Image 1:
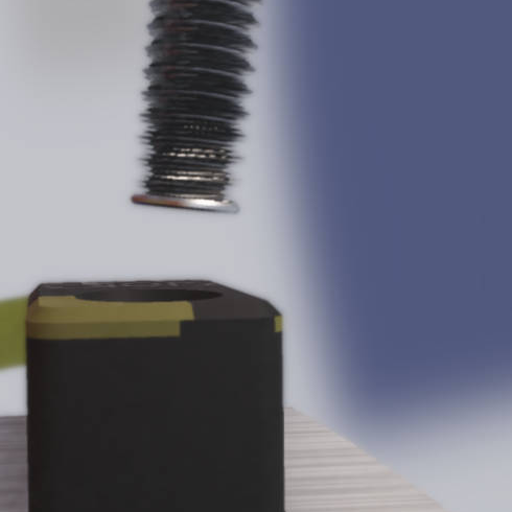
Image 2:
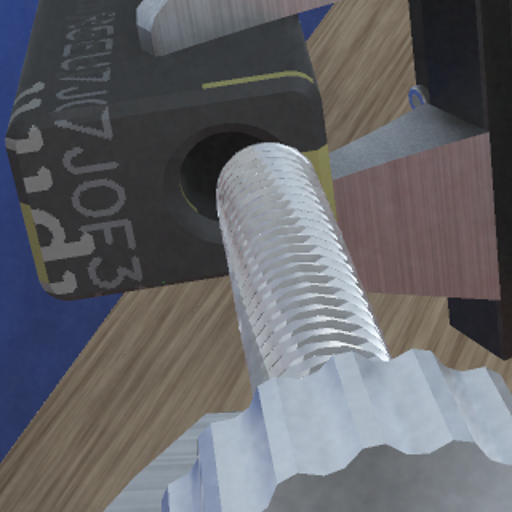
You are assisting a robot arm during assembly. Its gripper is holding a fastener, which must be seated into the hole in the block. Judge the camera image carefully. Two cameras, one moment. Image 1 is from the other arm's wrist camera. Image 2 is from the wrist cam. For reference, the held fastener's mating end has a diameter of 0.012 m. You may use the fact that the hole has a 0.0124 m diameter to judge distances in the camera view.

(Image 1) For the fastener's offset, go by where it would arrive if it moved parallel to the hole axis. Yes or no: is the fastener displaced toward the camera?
Yes
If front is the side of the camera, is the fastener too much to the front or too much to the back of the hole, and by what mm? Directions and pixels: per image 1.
Too much to the front, 3.5 mm.
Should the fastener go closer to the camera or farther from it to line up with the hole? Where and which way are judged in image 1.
Farther
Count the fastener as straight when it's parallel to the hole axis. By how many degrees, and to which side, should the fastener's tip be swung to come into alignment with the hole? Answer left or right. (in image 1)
6.6 degrees, right
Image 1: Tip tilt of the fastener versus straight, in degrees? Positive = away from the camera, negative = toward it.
+1.7°
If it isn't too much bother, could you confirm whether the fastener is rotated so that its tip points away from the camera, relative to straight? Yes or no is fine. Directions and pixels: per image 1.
Yes
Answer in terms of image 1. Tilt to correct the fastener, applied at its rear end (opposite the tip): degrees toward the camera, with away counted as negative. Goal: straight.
-1.7°
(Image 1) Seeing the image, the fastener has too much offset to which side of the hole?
The right
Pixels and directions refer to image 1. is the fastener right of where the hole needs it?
yes
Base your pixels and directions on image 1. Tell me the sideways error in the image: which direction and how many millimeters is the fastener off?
Right, 4.0 mm
